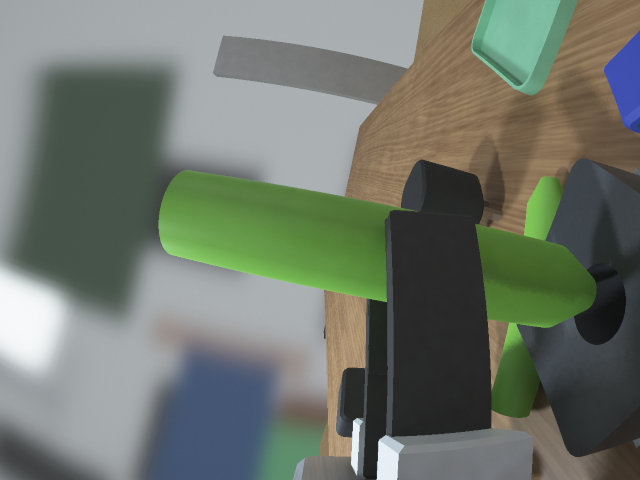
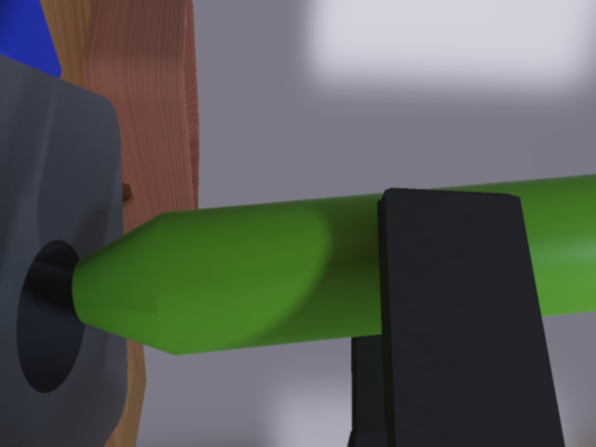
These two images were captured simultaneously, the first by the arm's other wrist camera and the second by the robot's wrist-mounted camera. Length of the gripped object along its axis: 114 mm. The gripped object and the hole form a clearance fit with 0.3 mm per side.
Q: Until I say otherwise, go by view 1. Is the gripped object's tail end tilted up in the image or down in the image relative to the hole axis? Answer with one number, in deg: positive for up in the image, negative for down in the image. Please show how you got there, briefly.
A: Tip at (585, 292)
50 mm back along its center line: (429, 261)
If it were straight, that would be at (428, 284)
The difference has a component of 22.8 px up in the image
At about 4.19 px/mm, that's 22.8 / 4.19 = 5.4 mm
Its tail end leans asin(5.4 / 50) = 6° that way, so its tip points down in the image
Answer: 6

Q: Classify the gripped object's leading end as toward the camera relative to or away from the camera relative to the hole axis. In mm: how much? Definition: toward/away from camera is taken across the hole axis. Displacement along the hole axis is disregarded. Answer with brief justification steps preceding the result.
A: View 1: tip at (585, 292), hole at (597, 304)
View 2: tip at (84, 291), hole at (56, 314)
Let g be the gap along the axis, d the offset away from view 1's camera, and s the offset downward in view 1
s ≈ -3.2 mm
In view 1 it looks 4.0 mm out along the axis: 0.7 g + 0.72 d + 0.01 s = 4.0
In view 2 it looks 3.7 mm out along the axis: 0.91 g - 0.34 d - 0.23 s = 3.7
Solving: g = 3.9 mm, d = 1.8 mm
Answer: 1.8 mm away
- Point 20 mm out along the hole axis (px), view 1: (547, 303)
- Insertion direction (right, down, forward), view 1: [1.00, 0.09, -0.03]
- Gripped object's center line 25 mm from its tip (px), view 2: (243, 275)
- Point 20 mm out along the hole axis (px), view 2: (185, 315)
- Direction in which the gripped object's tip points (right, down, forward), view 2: [-0.99, 0.09, -0.06]
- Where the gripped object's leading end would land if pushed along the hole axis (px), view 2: (59, 290)
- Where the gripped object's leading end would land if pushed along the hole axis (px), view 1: (594, 293)
